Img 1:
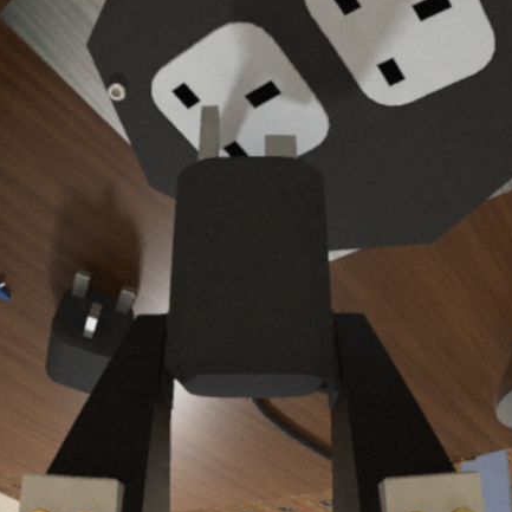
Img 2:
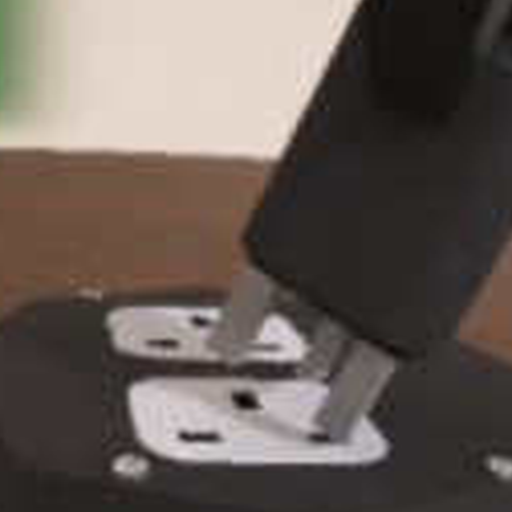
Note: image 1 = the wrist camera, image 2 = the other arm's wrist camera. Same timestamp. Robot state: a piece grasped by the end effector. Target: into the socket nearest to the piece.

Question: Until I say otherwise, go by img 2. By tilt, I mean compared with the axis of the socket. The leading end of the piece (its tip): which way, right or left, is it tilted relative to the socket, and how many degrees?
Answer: Left, 22.1°
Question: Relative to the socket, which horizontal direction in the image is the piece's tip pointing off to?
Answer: Left
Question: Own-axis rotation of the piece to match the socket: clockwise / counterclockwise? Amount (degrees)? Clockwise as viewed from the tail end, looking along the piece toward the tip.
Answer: 36.8° counterclockwise
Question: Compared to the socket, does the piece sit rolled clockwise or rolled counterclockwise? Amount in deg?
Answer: 36.8° clockwise
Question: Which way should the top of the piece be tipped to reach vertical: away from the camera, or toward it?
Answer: away
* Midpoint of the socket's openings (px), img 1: [239, 108]
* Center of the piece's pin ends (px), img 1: [251, 138]
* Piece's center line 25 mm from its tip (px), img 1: [250, 223]
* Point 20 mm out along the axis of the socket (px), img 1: [228, 148]
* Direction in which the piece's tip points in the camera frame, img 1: [0.00, -0.95, 0.30]
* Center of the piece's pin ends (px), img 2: [295, 383]
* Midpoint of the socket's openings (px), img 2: [253, 415]
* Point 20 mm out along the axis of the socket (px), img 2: [265, 302]
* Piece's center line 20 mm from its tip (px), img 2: [352, 283]
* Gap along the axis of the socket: 0.6 cm
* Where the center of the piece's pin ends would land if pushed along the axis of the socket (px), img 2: [290, 417]
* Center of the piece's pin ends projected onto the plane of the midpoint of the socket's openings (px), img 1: [253, 126]
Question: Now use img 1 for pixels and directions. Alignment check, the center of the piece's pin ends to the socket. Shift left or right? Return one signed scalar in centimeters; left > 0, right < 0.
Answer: 0.5
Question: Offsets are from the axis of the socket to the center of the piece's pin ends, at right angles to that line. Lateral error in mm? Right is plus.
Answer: 5 mm
